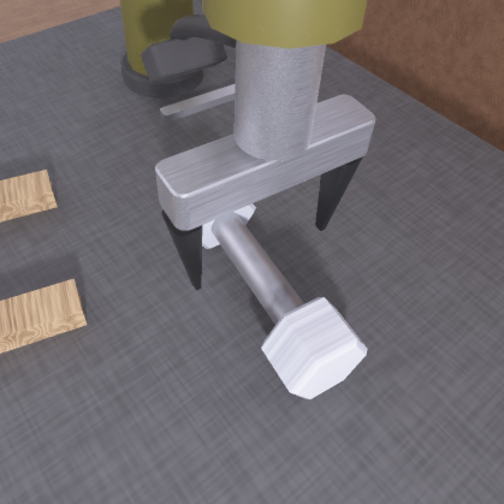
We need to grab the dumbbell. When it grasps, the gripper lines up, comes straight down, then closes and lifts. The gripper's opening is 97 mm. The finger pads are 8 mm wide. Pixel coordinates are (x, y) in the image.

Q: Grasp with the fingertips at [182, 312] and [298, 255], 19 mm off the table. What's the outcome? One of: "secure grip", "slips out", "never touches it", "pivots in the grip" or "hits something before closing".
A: secure grip
